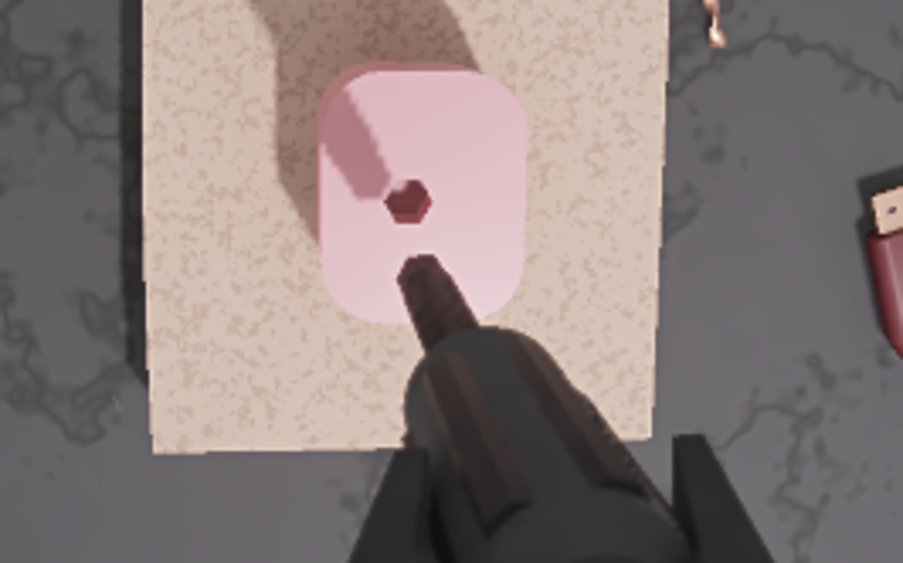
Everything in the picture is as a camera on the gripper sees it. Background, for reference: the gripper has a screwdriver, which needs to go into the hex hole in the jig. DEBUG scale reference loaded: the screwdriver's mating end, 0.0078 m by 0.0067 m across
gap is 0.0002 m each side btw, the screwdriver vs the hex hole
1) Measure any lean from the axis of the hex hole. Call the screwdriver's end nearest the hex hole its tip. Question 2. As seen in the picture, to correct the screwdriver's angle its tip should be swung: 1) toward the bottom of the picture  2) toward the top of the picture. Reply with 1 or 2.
1
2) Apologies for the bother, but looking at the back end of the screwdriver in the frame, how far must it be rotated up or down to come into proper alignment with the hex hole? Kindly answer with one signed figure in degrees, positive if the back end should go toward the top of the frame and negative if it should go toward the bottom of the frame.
+2°
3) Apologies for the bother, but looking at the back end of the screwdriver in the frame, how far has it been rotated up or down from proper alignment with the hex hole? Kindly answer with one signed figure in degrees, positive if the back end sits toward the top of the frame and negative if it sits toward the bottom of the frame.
-2°
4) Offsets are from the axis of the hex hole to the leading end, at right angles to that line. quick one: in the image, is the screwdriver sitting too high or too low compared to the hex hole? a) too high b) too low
b
